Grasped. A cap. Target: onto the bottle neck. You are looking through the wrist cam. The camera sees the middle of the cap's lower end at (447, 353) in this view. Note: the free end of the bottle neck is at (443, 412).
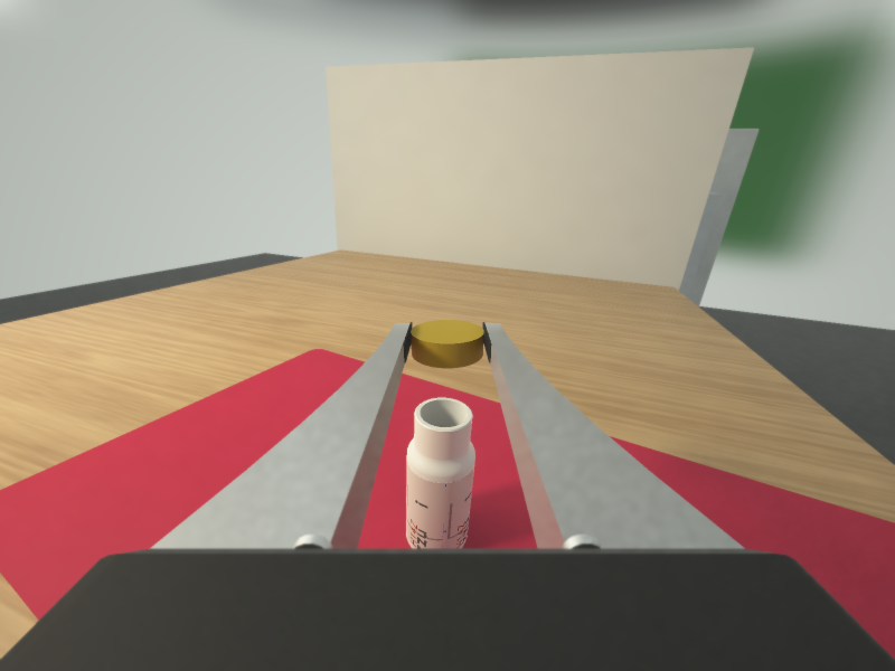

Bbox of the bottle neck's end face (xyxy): [415, 397, 471, 430]
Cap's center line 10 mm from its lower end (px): (447, 333)
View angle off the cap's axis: 67°
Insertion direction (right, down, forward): [-0.05, 0.93, 0.38]
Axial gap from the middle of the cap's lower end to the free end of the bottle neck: 34 mm
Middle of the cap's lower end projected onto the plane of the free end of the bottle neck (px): (443, 412)
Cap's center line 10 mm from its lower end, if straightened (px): (448, 333)

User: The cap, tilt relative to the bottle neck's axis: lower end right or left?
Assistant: Right

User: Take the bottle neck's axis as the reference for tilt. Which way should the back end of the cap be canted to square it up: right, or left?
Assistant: It should be canted right.

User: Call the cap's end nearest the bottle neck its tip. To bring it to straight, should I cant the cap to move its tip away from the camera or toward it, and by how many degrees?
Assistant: Tip away from the camera, 2°

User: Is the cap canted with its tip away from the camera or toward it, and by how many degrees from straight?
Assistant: Tip toward the camera, 2°
